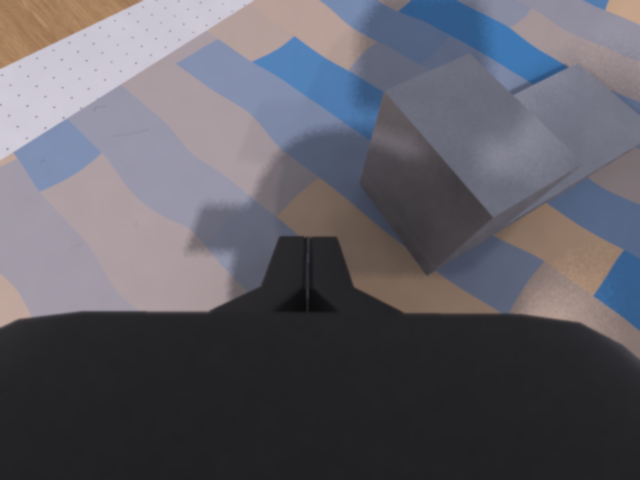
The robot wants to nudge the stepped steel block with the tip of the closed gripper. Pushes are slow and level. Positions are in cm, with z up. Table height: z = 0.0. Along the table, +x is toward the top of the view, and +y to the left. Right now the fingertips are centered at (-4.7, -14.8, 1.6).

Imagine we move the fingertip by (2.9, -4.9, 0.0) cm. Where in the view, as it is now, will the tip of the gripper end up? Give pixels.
(448, 184)

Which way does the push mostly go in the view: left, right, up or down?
right

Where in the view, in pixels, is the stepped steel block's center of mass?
(485, 161)

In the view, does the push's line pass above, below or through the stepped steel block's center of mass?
Through it

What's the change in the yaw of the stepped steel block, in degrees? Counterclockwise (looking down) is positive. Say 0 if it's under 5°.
0

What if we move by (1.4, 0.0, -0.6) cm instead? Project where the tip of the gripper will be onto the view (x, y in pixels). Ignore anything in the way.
(308, 228)
